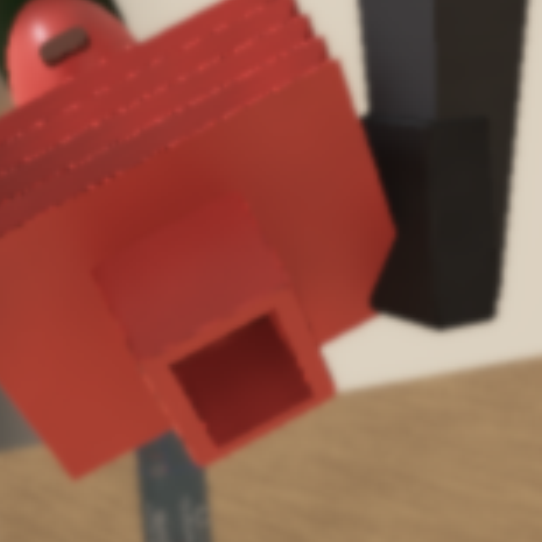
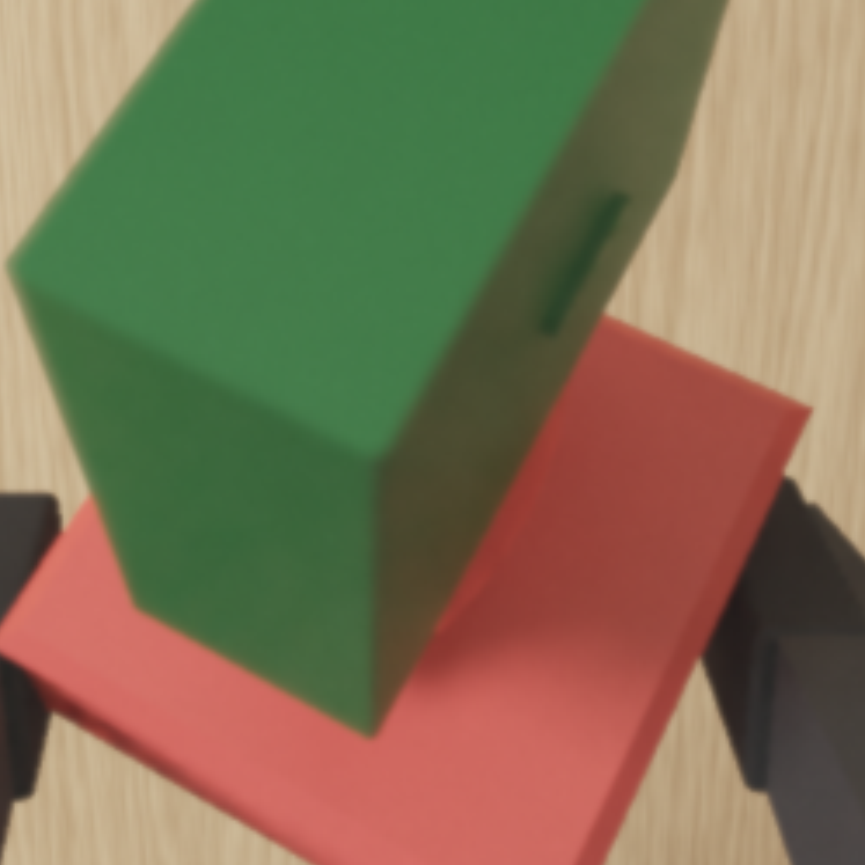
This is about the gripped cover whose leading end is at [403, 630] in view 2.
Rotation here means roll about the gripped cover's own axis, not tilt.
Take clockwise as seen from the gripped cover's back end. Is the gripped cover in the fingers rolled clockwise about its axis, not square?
yes
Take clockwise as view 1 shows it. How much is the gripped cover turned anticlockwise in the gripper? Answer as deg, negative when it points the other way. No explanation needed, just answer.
30
